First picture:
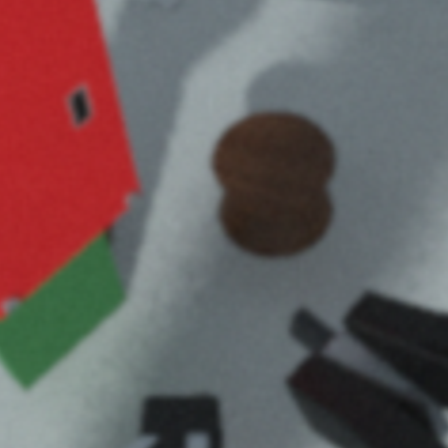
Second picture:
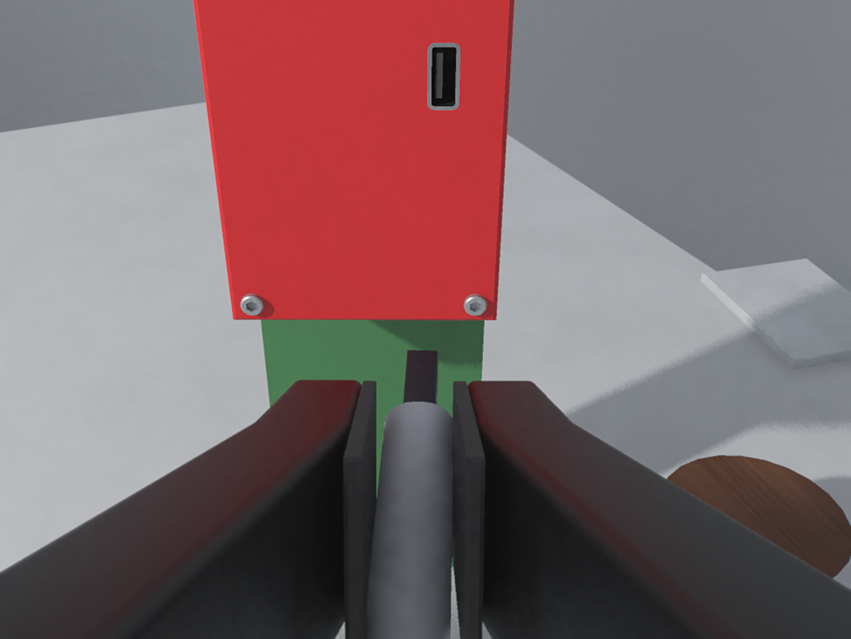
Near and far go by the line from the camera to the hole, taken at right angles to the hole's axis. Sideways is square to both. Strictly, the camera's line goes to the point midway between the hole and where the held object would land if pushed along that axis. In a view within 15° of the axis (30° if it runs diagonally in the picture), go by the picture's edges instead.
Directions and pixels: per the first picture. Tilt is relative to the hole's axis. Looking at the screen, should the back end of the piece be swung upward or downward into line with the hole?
upward
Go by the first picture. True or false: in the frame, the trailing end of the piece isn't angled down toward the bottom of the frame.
False
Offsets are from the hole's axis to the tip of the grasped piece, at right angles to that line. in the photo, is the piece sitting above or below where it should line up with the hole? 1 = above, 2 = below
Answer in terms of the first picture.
2
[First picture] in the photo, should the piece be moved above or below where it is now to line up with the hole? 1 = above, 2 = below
1
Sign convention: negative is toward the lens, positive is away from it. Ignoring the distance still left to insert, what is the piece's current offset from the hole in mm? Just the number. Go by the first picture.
16
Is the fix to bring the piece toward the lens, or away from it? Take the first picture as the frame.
Toward the lens, 16 mm.
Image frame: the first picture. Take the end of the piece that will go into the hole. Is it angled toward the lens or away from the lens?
Toward the lens
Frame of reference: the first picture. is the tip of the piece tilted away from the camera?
no
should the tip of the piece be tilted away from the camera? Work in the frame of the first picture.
yes
